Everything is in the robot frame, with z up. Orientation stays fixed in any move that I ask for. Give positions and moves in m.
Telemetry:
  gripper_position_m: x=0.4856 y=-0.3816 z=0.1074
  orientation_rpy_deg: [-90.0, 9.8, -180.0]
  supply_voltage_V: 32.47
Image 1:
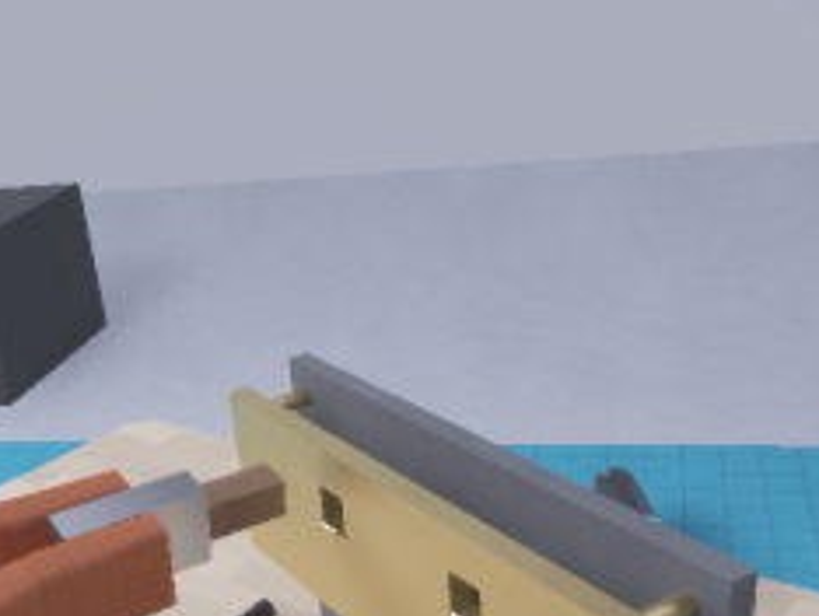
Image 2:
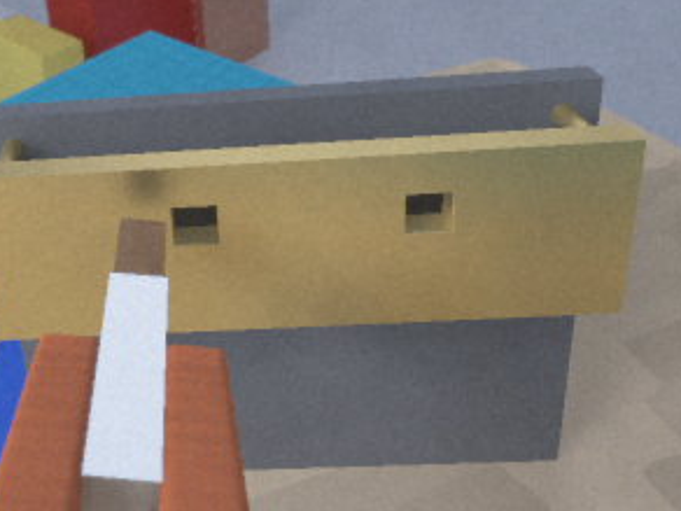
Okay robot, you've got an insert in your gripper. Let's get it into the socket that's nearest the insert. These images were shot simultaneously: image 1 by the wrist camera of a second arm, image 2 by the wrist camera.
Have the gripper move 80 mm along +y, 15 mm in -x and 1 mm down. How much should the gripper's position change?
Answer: x=-0.0150 y=0.0800 z=-0.0010
